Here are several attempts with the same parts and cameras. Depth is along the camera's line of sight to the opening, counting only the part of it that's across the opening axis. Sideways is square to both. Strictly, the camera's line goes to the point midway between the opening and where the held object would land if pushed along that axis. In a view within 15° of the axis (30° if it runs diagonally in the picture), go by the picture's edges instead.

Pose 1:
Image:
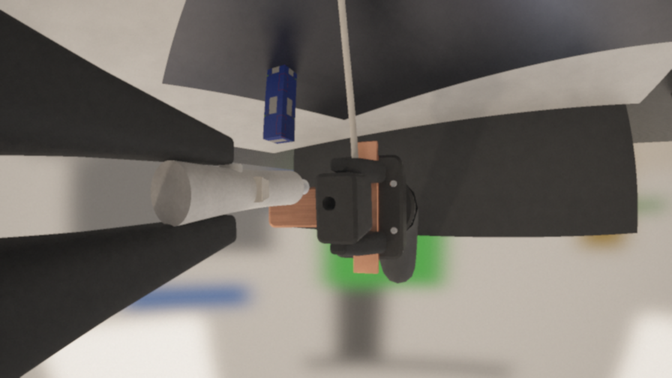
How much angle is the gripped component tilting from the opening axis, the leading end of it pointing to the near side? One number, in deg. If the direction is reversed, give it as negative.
-3.2

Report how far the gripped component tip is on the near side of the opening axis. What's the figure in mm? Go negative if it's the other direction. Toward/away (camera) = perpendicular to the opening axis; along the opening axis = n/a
-3

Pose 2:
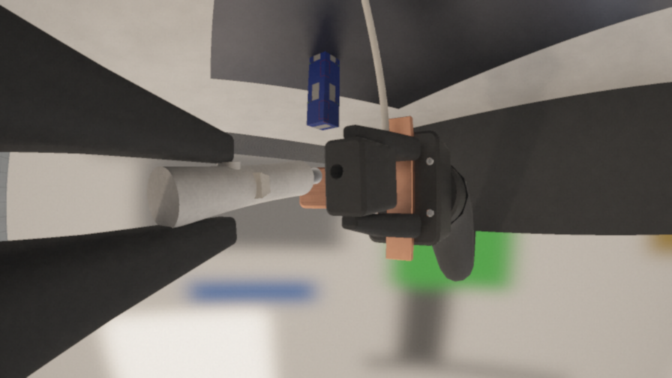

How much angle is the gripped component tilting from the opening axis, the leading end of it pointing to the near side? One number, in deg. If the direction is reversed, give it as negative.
-11.3

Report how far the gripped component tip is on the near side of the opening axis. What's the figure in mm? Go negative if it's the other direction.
0

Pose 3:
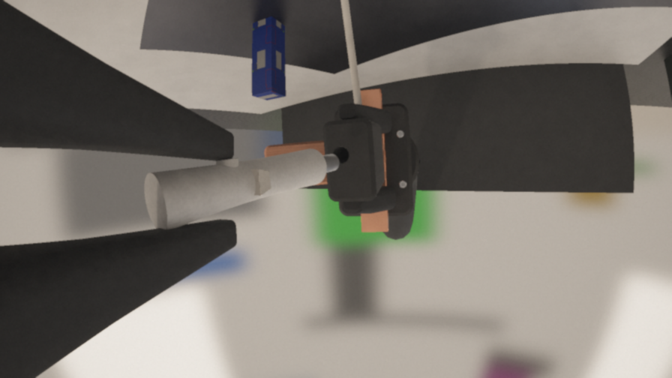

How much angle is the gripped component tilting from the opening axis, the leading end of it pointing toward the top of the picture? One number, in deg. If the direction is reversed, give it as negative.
1.9

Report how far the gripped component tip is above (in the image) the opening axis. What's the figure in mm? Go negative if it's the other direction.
-2

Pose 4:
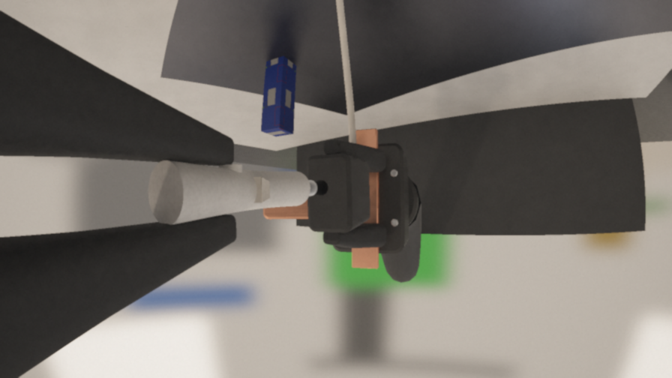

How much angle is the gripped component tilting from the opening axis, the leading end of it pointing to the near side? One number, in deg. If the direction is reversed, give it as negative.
0.0

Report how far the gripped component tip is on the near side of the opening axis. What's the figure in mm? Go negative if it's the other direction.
0

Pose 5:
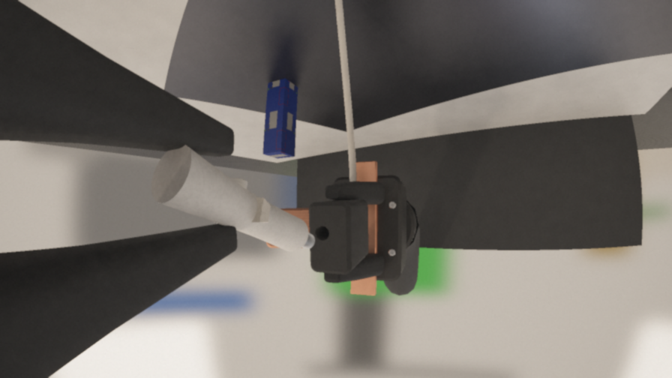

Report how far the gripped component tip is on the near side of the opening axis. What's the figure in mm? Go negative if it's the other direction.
2
